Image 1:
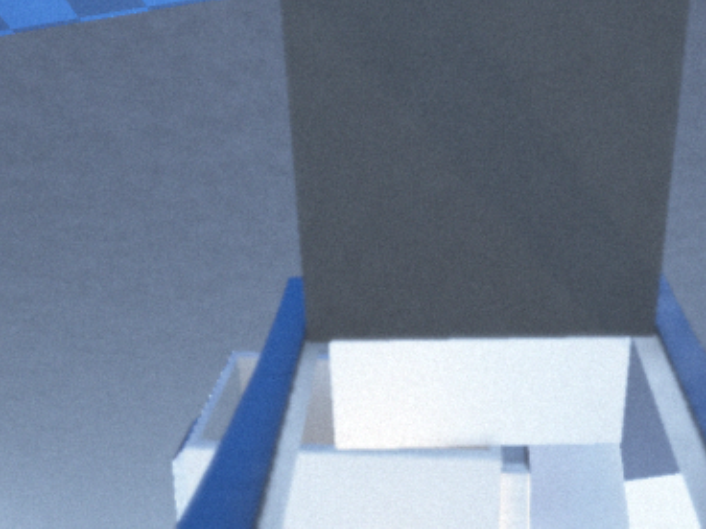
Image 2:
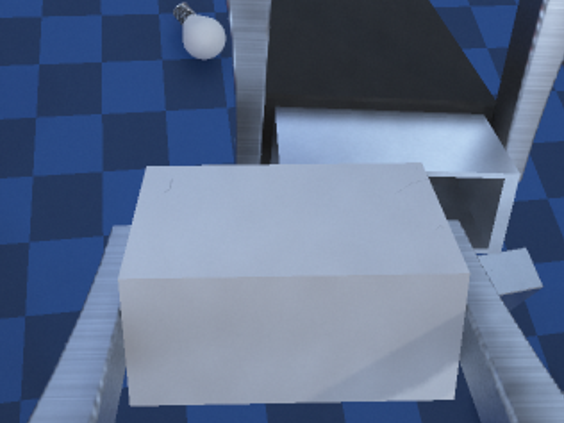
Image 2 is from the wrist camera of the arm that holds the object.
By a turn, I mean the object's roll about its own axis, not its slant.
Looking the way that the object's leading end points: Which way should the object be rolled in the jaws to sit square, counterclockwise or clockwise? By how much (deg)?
0°
